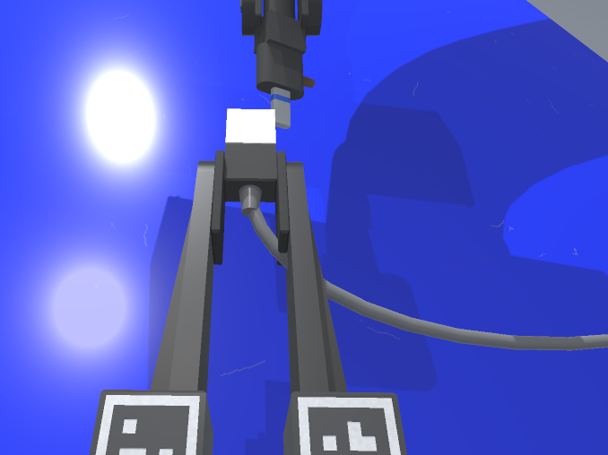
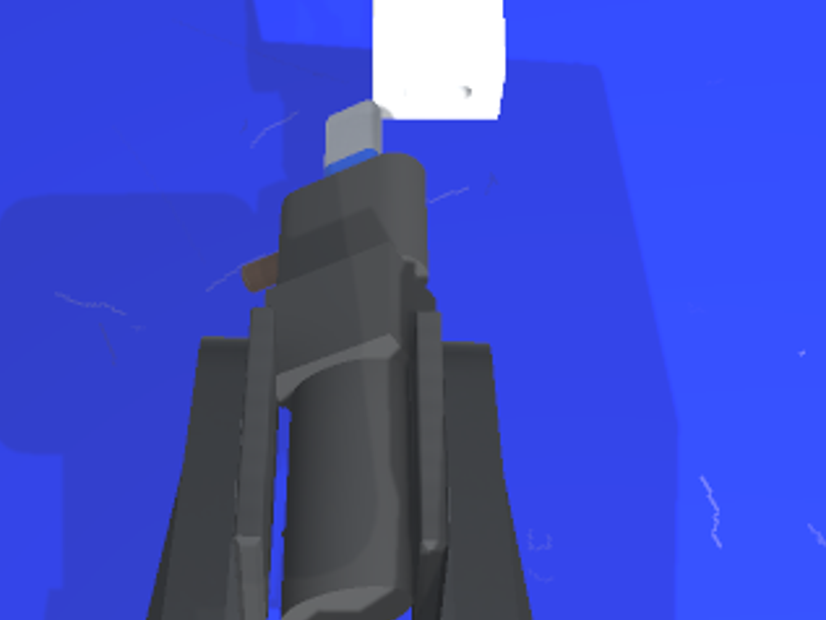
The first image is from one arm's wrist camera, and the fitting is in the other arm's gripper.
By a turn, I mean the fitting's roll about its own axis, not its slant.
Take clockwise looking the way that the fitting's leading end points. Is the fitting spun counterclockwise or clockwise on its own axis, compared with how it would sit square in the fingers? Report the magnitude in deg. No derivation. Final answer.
31° counterclockwise

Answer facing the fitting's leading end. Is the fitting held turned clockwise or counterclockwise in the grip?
Clockwise

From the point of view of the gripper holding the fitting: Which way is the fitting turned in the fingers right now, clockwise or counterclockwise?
Counterclockwise

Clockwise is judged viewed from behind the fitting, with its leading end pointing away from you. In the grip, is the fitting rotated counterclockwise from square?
Yes
